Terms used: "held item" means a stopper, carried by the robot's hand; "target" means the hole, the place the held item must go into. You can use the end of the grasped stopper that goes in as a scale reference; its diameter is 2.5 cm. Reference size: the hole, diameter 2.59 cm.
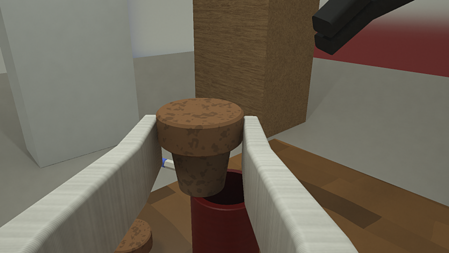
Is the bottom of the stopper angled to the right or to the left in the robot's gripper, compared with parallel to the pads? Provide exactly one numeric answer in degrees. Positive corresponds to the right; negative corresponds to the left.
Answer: 0
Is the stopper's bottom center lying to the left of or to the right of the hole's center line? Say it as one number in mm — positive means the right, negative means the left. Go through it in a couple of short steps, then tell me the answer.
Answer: Bottom at (201, 183), hole at (226, 186)
Gap along the axis ≈ 0.2 mm
Pushed straight in, it lands at (201, 184)
Its miss has a component of 24.9 px to the left
Scale that way ≈ 2.27 px/mm
Offset = 24.9 / 2.27 = 11.0 mm
So: -11.0
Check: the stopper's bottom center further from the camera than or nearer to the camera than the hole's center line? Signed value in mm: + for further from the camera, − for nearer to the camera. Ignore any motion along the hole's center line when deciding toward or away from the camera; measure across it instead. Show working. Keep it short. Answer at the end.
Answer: Bottom at (201, 183), hole at (226, 186)
Gap along the axis ≈ 0.2 mm
Pushed straight in, it lands at (201, 184)
Its miss has a component of 2.8 px further from the camera
Scale that way ≈ 1.26 px/mm
Offset = 2.8 / 1.26 = 2.2 mm
So: +2.2
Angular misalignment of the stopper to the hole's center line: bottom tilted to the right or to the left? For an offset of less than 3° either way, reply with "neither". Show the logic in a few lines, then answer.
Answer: Bottom at (201, 183)
30 mm back along its center line: (200, 120)
If it were straight, that would be at (200, 120)
The difference has a component of 0.0 px to the left
At about 2.47 px/mm, that's 0.0 / 2.47 = 0.0 mm
Its top leans asin(0.0 / 30) = 0° that way
So: neither
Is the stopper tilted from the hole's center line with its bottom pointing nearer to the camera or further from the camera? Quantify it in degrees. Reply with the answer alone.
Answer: 0°
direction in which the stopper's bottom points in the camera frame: [-0.01, 0.93, 0.38]
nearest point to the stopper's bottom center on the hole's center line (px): (226, 186)
